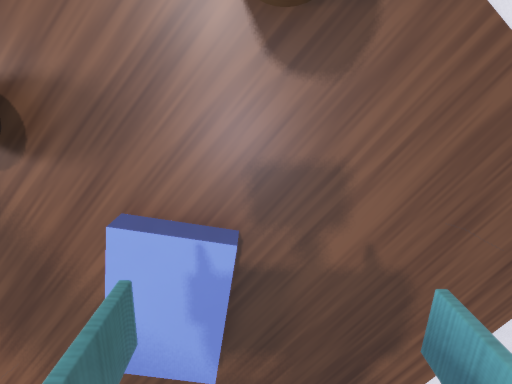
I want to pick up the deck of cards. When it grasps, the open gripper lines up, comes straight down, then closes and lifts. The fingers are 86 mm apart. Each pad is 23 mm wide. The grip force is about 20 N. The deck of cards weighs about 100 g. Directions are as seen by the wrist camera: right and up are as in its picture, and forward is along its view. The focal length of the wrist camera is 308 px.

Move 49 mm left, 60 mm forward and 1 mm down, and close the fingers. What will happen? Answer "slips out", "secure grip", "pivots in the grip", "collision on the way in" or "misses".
misses
